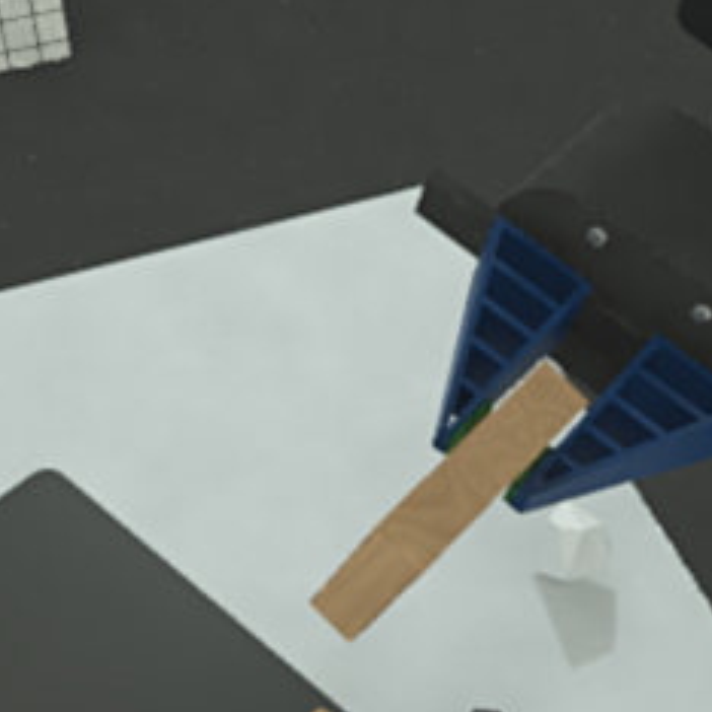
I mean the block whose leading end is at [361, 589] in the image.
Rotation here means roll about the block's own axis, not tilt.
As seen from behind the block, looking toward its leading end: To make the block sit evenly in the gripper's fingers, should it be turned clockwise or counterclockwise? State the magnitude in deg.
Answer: Clockwise, 9.9°
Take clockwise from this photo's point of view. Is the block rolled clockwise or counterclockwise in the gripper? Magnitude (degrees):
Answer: Clockwise, 9.9°
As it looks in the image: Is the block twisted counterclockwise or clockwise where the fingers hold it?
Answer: Clockwise
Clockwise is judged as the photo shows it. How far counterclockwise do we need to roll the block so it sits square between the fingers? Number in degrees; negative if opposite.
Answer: 9.9
